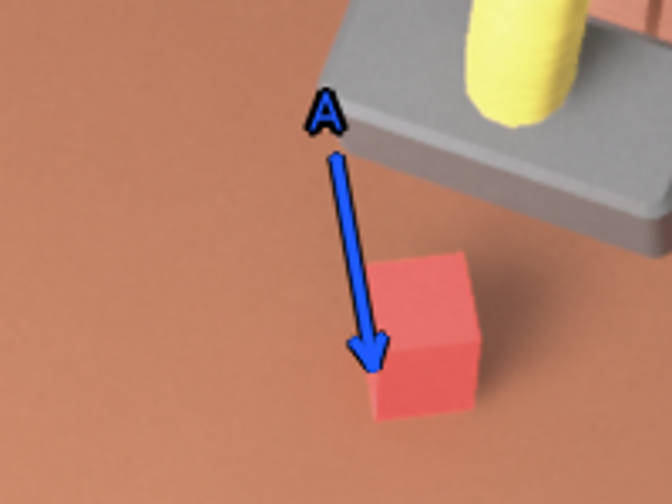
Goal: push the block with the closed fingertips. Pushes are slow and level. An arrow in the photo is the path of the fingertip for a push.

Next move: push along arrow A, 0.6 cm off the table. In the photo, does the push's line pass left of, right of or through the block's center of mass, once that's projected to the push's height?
Left of it

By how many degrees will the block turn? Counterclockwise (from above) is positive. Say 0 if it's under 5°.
50
